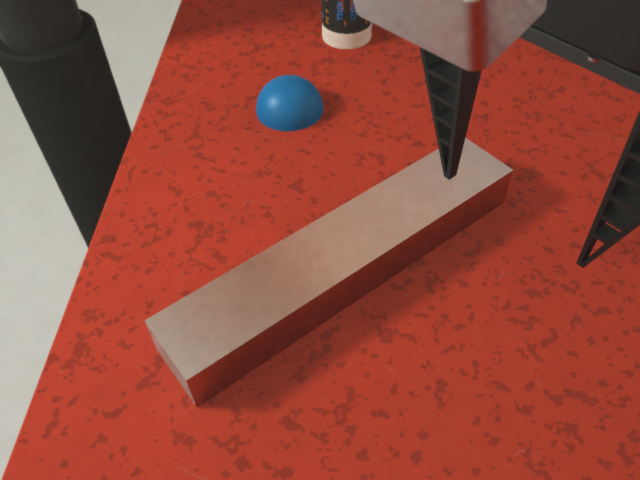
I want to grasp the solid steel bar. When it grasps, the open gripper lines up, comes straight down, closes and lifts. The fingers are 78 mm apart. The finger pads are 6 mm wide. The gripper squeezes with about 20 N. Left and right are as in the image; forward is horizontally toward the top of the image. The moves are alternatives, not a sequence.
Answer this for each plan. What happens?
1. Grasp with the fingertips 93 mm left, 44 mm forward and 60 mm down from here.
A finger hits the solid steel bar on the way in.
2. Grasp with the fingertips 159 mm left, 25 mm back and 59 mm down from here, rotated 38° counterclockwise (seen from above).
A finger hits the solid steel bar on the way in.
